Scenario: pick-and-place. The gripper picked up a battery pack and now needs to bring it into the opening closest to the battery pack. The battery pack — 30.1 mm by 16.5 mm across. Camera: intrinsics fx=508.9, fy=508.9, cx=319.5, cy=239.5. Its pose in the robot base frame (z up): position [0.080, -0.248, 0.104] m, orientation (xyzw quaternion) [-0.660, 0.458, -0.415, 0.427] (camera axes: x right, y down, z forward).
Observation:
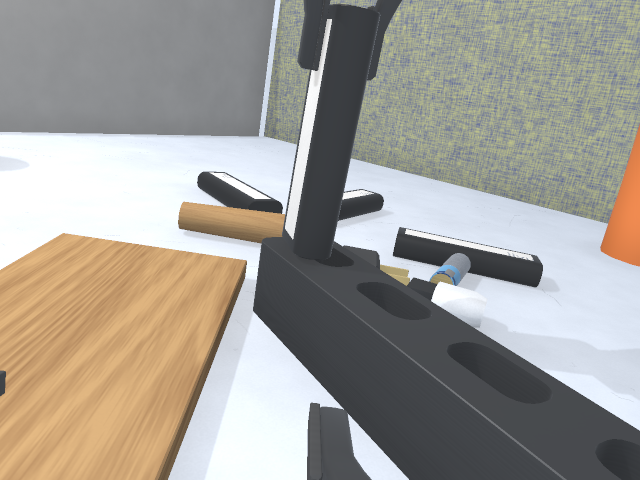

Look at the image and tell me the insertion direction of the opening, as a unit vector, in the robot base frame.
[0.00, 0.00, -1.00]
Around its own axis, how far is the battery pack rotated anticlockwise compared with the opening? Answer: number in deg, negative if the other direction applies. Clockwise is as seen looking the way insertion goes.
-13
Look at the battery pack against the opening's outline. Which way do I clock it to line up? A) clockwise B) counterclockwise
B
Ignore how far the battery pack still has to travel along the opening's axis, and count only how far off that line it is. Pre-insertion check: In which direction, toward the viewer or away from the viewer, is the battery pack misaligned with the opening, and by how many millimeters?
Toward the viewer, 2.6 mm
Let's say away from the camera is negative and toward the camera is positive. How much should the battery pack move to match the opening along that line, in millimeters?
-2.6 mm
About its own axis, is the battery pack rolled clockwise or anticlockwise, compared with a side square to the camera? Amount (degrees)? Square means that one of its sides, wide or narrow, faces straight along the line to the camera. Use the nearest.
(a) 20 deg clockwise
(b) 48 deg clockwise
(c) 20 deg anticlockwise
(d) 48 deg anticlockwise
c
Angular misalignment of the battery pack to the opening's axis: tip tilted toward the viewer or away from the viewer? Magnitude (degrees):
away, 2 deg
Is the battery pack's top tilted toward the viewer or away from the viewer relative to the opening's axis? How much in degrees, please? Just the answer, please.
toward, 2 deg
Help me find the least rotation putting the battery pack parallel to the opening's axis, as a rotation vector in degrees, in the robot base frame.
[-2, 2, 0]
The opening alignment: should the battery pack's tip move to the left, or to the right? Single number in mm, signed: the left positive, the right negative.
-8.5
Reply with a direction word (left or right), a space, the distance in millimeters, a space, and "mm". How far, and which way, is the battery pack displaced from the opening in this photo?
left 8.5 mm
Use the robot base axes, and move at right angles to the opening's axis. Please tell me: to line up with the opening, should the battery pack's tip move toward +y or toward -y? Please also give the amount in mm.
-y, 7.8 mm
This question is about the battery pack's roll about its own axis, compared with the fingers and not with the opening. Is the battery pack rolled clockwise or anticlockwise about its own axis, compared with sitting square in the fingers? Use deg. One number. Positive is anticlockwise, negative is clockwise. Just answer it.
-2
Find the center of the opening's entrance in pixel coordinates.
(324, 253)
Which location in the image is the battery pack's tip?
(305, 245)
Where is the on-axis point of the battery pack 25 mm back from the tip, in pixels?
(315, 189)
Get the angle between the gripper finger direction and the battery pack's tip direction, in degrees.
0 deg
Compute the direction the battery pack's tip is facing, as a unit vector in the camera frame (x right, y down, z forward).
[-0.18, 0.93, 0.33]
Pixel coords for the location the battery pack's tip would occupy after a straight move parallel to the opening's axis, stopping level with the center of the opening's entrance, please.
(304, 251)
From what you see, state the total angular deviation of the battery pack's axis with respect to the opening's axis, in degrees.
3 deg
